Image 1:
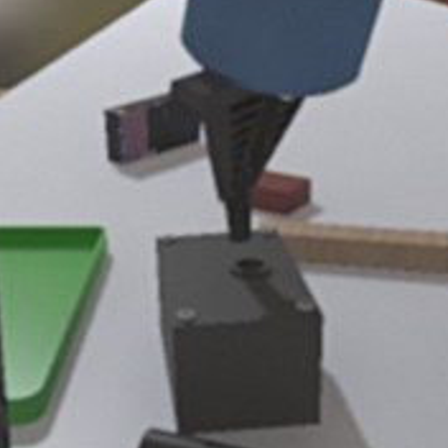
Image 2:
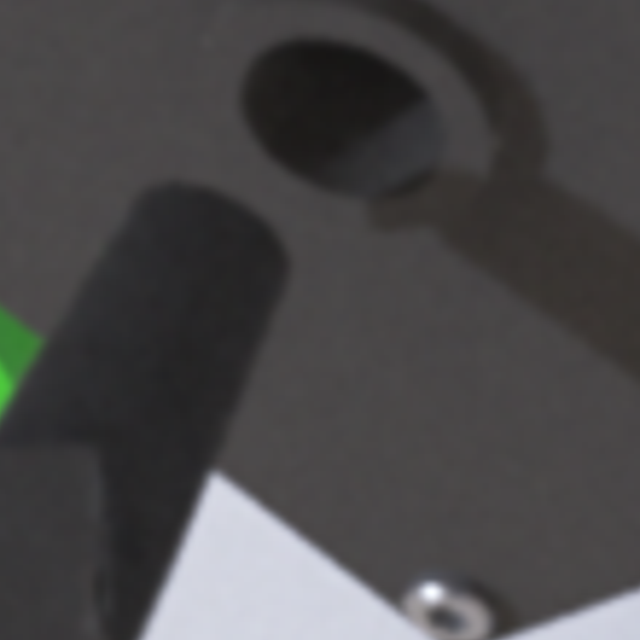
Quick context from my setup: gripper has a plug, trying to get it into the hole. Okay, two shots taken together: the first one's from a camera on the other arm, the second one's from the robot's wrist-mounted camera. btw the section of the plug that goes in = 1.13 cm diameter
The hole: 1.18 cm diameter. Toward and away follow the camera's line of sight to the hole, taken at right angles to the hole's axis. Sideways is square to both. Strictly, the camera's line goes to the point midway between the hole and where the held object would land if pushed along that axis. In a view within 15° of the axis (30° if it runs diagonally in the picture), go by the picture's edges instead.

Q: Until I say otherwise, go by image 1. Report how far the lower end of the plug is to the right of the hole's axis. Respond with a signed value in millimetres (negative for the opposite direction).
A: -3.8
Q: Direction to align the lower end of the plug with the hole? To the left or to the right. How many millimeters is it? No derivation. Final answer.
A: Right, 3.8 mm
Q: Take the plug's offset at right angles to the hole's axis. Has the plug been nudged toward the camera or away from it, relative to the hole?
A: Away from it
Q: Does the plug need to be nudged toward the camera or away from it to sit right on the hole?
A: Toward it
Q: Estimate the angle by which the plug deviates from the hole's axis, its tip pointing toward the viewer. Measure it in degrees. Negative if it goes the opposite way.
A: 1
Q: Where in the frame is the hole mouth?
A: (249, 264)
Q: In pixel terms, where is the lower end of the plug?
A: (240, 238)
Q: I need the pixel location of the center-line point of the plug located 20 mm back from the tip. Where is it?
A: (236, 191)
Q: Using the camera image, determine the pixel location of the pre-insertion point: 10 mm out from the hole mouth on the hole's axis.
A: (249, 241)
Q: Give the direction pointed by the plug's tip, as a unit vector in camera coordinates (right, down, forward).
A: [0.11, 0.92, 0.37]
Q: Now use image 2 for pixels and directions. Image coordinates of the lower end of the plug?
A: (209, 245)
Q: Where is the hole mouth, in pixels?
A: (343, 121)
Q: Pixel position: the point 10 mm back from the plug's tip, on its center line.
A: (137, 387)
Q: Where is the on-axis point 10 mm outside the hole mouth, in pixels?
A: (290, 254)
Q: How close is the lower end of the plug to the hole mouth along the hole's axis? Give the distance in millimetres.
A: 10.2 mm
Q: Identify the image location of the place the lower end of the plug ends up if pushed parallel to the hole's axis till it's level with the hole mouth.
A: (266, 111)
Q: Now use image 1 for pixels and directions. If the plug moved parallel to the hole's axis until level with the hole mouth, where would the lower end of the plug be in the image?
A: (240, 261)
